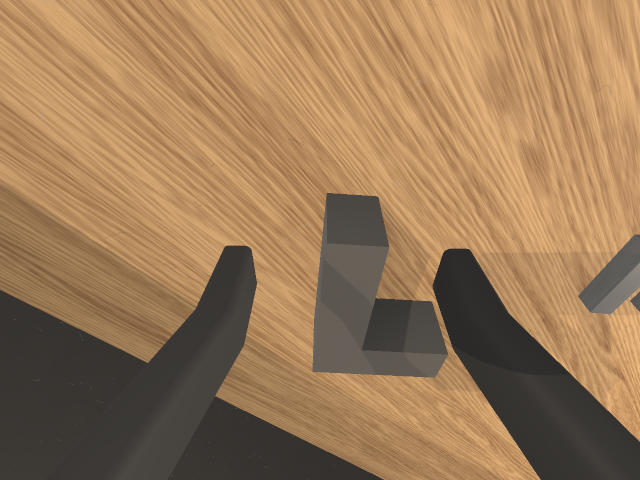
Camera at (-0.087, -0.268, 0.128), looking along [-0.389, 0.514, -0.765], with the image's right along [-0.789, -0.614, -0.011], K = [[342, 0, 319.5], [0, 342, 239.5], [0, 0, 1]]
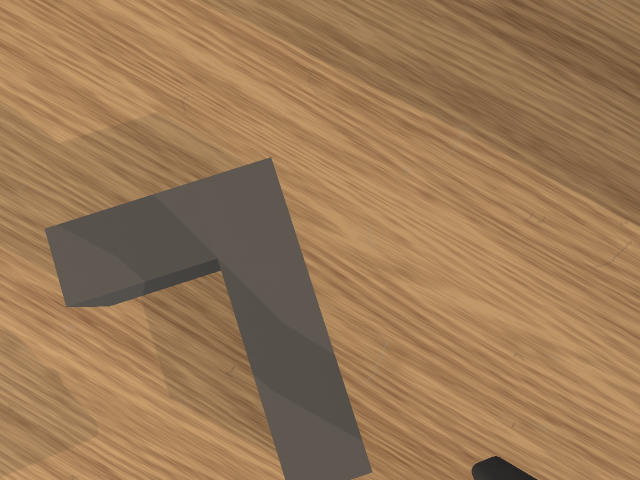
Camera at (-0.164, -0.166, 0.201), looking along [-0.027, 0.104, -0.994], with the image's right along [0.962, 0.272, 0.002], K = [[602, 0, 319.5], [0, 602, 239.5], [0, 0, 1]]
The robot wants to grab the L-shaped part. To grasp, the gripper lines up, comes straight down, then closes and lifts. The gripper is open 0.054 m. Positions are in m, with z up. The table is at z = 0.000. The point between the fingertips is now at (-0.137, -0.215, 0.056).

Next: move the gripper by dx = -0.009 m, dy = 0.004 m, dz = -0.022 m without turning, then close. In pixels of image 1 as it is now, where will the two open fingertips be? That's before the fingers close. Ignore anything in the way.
(279, 241) and (429, 243)

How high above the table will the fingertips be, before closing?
0.034 m

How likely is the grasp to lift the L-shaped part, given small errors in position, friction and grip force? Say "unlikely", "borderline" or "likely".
borderline
